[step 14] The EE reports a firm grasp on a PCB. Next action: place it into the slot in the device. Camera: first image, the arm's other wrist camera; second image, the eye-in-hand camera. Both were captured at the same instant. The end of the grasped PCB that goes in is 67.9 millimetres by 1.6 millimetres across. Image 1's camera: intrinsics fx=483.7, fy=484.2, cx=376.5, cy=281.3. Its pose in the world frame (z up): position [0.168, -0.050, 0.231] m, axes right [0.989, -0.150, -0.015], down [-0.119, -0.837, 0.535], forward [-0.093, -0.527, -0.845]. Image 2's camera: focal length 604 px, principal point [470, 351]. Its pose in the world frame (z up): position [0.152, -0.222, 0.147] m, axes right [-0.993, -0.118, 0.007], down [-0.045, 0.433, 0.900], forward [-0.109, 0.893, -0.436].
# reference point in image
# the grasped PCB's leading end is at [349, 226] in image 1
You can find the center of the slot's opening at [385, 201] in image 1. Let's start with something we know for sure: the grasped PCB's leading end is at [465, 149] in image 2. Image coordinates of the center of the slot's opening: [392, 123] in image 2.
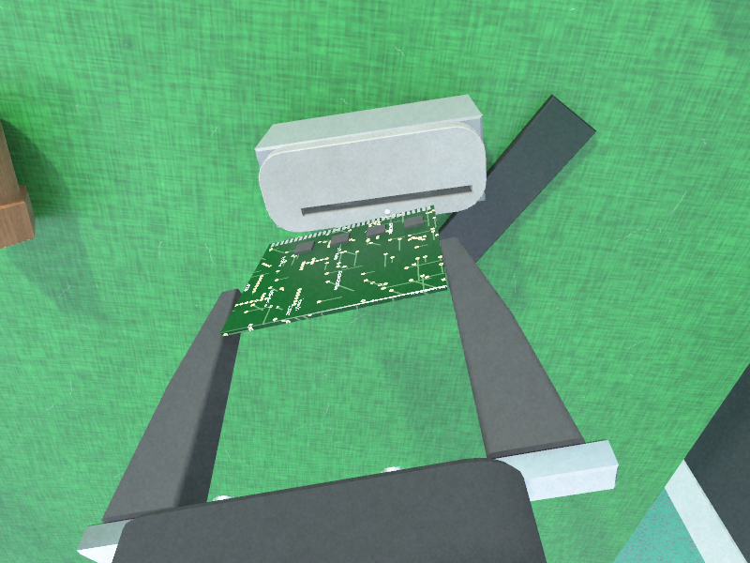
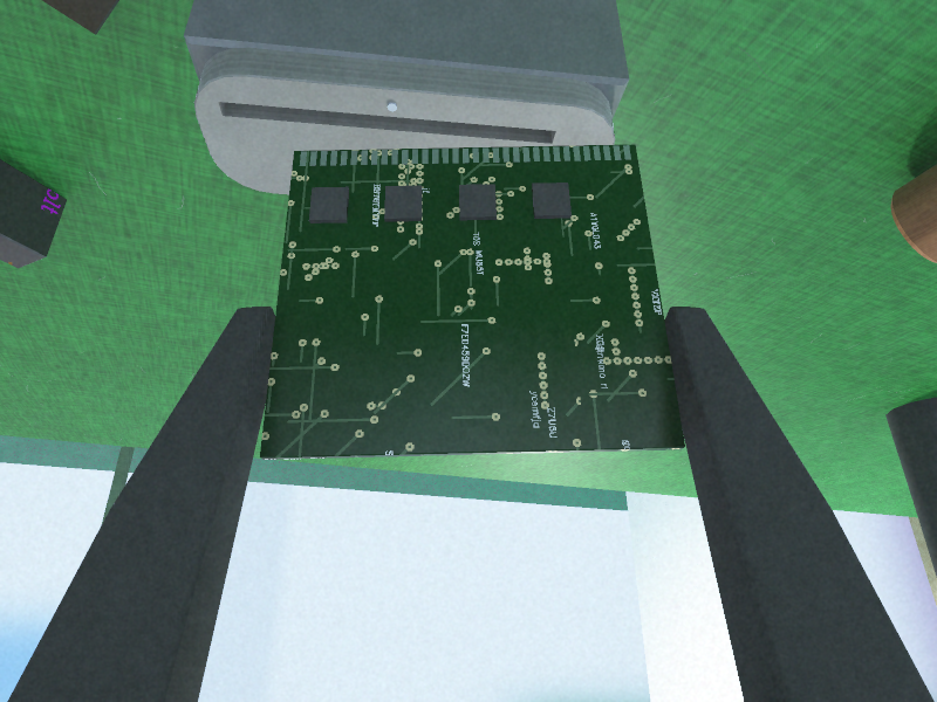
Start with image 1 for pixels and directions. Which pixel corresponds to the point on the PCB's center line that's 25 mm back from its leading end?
[343, 254]

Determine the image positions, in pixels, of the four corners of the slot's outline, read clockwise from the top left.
[300, 208], [472, 184], [472, 193], [302, 216]

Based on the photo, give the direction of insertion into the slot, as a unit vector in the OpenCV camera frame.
[0.02, -0.53, 0.84]

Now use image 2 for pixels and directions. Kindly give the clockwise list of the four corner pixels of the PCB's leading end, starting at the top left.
[300, 149], [628, 143], [626, 149], [302, 155]

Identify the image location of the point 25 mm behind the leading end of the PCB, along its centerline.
[468, 257]

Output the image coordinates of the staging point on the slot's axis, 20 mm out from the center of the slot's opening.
[387, 198]

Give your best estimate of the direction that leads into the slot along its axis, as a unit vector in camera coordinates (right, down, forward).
[-0.01, -0.90, 0.44]

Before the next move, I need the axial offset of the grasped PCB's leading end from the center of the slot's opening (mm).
10.0

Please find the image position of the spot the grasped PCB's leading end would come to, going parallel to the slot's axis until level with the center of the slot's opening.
[465, 113]

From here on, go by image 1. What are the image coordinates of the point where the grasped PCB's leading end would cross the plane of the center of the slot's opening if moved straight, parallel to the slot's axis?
[351, 215]

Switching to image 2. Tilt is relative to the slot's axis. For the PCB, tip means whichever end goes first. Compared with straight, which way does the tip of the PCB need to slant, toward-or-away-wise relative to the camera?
Away from the camera

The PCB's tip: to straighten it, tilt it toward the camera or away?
Away, by 3°.

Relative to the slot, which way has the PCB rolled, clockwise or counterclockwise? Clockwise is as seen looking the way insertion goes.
Counterclockwise

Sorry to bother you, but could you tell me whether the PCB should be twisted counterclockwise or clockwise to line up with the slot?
Clockwise

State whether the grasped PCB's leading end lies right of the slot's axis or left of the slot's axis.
Right

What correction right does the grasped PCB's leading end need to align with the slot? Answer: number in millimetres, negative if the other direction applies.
-15.1

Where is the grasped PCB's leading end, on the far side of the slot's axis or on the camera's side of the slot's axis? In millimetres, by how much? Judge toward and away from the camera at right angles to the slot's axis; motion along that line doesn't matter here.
4.0 mm to the camera's side

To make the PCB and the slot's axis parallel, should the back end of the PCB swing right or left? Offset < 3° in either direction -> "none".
none

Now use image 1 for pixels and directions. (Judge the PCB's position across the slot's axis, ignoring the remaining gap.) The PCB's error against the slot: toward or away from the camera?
Away

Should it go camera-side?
Yes.
